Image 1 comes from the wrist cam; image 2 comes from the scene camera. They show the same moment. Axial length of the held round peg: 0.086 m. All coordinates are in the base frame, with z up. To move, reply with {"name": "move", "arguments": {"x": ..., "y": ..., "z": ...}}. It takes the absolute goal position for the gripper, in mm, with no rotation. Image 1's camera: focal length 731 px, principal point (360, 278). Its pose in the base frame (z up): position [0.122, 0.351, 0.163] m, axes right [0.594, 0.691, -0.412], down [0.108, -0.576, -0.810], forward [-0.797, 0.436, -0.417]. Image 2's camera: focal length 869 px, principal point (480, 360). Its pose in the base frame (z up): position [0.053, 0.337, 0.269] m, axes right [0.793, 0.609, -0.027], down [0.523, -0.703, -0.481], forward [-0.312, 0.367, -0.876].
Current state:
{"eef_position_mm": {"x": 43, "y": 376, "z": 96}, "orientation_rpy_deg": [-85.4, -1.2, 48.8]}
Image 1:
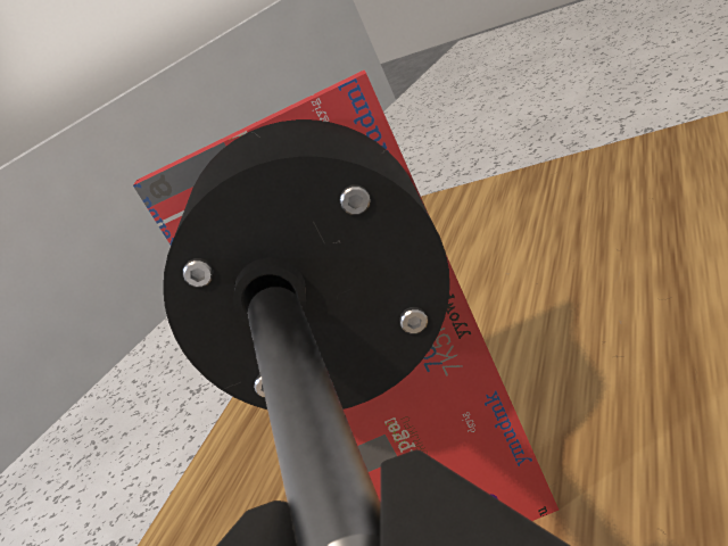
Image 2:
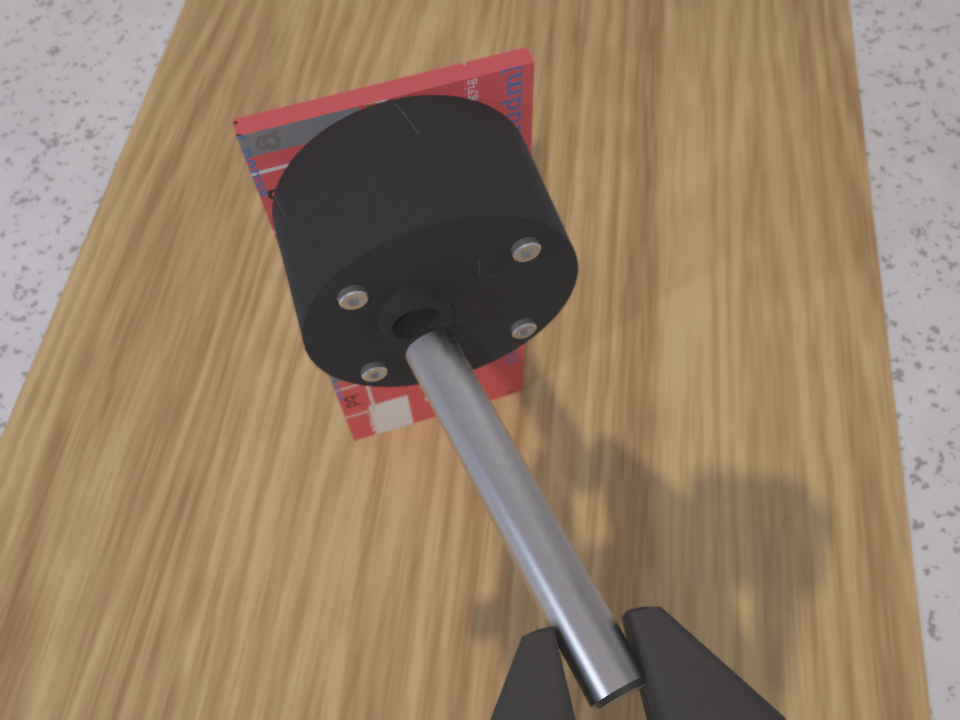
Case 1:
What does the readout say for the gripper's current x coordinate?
43
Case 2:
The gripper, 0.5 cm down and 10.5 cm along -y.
{"name": "move", "arguments": {"x": 43, "y": 271, "z": 91}}
